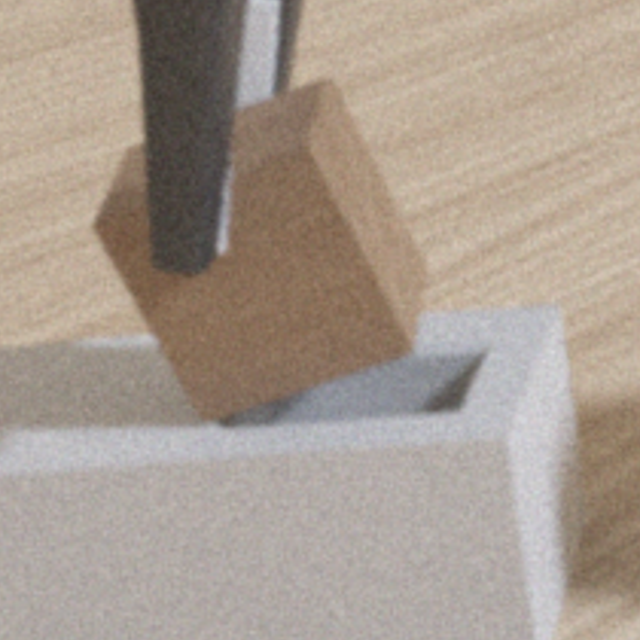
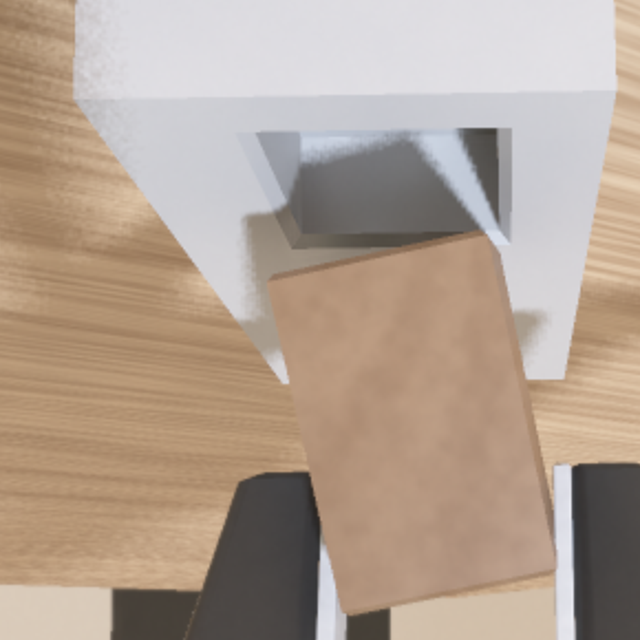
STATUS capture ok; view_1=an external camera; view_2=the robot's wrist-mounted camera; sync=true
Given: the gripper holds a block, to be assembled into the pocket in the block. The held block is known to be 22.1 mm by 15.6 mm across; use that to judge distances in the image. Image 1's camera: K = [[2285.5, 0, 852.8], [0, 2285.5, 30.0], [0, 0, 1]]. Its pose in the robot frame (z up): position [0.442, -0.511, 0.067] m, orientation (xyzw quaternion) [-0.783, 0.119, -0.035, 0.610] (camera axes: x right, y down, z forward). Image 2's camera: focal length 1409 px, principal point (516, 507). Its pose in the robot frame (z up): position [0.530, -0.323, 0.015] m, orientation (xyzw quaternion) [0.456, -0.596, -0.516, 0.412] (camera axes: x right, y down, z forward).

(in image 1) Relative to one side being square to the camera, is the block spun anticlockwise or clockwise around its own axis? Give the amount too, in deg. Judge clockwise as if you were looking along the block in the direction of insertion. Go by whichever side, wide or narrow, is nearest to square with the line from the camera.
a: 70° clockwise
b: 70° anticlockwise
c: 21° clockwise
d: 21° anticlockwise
c
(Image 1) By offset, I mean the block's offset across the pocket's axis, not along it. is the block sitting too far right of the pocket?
no
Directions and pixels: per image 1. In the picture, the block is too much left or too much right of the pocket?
Too much left
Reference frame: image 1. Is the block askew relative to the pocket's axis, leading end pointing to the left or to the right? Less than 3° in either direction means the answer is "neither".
Right
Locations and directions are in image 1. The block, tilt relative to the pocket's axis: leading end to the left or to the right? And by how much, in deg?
Right, 16°
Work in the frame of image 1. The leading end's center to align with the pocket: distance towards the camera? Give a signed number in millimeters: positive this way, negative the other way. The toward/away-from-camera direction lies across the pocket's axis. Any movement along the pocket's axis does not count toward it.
0.8
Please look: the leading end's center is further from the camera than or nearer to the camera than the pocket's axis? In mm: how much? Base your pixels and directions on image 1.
Further, 0.8 mm
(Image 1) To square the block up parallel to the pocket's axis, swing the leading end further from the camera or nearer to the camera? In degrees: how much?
Nearer, 7°
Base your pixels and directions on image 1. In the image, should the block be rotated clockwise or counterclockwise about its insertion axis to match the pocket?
clockwise
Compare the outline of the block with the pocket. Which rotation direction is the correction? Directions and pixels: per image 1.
Clockwise
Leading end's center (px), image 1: (321, 348)
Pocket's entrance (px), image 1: (356, 383)
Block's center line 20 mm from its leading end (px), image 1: (233, 184)
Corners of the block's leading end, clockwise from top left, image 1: (235, 343), (426, 277), (412, 354), (210, 423)
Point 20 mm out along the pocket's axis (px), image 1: (327, 195)
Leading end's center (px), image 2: (393, 260)
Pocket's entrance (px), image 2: (389, 195)
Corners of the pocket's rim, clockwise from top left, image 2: (251, 137), (498, 133), (499, 241), (301, 245)
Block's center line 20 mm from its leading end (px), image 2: (448, 514)
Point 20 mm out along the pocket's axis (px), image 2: (391, 460)
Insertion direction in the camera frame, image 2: [-0.02, -0.99, 0.13]
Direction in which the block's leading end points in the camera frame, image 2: [-0.20, -0.97, -0.12]
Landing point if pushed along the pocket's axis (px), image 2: (392, 209)
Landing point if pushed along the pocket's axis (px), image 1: (327, 385)
